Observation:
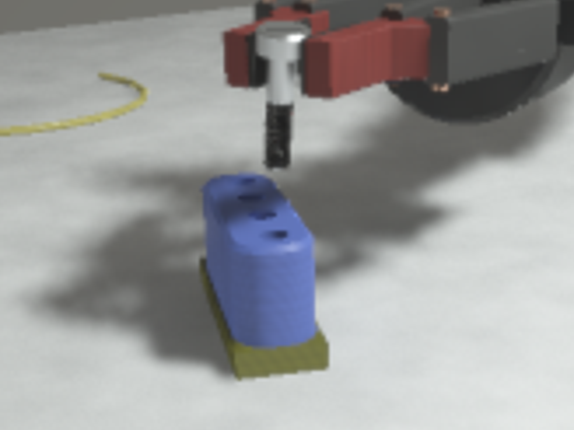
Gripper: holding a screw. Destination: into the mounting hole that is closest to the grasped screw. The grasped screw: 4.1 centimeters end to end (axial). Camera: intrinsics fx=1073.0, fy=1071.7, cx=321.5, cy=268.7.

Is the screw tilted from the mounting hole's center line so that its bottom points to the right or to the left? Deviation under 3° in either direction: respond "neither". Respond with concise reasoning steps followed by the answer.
Bottom at (276, 165)
30 mm back along its center line: (282, 66)
If it were straight, that would be at (272, 61)
The difference has a component of 9.3 px to the right
At about 3.62 px/mm, that's 9.3 / 3.62 = 2.6 mm
Its rear end leans asin(2.6 / 30) = 5° that way, so its bottom points to the left
Final answer: left

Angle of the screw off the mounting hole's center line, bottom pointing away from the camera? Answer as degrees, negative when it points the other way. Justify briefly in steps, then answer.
If it were straight, the screw would be seen about 75° from end-on
It's seen about 66° from end-on
Its rear end leans 75 - 66 = 9° nearer to the camera, so its bottom points further from the camera
Final answer: +9

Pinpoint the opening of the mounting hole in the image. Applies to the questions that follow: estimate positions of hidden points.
(262, 215)

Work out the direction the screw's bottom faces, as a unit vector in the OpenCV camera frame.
[-0.07, 0.86, 0.50]

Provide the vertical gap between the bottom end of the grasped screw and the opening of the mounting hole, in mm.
15.6 mm

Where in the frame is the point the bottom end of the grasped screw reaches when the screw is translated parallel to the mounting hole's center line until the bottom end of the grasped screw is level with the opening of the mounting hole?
(278, 217)

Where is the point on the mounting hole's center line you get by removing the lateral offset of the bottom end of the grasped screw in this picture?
(260, 163)
